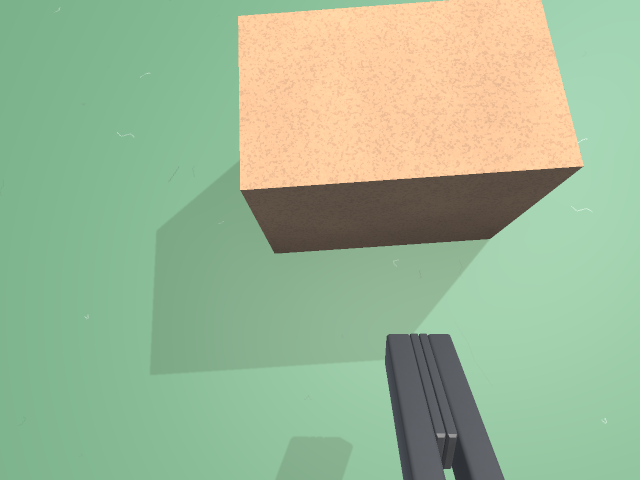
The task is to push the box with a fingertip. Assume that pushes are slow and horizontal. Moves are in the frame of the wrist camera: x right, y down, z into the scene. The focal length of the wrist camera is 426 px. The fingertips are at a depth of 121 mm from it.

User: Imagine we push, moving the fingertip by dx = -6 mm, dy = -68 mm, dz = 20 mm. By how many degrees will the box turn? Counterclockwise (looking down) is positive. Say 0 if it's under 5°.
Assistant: 0

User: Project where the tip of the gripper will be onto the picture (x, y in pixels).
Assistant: [386, 126]

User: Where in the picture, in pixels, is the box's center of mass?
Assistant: [384, 145]

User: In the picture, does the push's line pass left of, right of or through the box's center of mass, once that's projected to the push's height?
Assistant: Through it

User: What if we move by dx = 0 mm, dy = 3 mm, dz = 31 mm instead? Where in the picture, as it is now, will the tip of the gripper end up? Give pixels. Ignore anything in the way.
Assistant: [397, 335]
